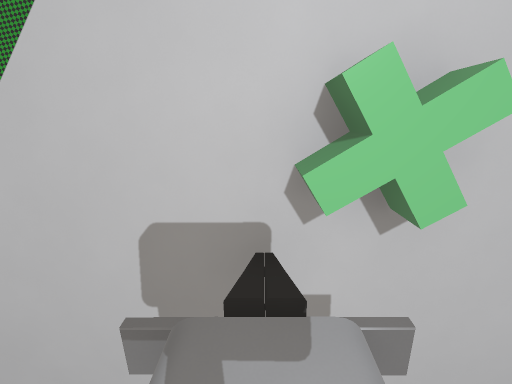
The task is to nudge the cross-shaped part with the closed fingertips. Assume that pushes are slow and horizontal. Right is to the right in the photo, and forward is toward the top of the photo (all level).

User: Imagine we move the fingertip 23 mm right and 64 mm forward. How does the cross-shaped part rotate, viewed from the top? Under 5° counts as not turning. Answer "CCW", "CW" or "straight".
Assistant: CW

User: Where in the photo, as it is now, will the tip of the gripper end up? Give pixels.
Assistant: (310, 147)

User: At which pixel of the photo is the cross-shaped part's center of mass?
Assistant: (391, 140)

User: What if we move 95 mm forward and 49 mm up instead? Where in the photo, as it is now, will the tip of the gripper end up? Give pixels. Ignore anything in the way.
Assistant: (267, 64)

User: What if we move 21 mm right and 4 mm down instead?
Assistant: (299, 256)
